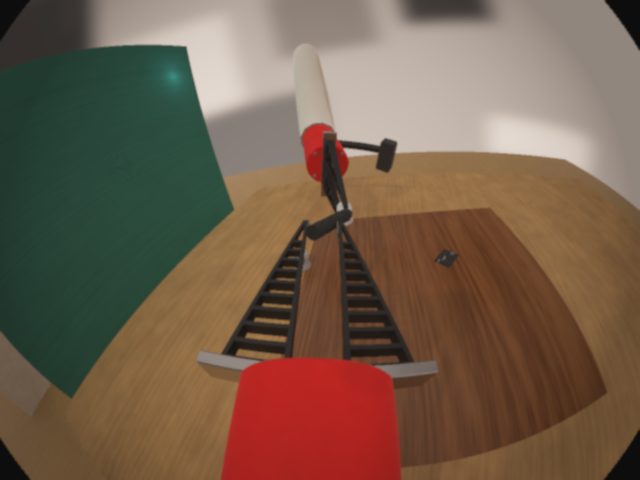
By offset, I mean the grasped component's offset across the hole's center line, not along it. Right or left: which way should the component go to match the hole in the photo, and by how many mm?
Left, 3.0 mm
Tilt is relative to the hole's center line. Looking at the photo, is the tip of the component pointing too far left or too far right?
It's pointing too far right.
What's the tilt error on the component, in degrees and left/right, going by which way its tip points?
27° right
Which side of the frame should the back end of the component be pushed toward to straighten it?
Right
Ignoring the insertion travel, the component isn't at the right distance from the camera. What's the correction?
Move it farther from the camera.
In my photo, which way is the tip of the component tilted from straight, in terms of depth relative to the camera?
Away from the camera
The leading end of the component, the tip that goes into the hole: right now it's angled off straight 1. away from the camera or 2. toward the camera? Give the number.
1
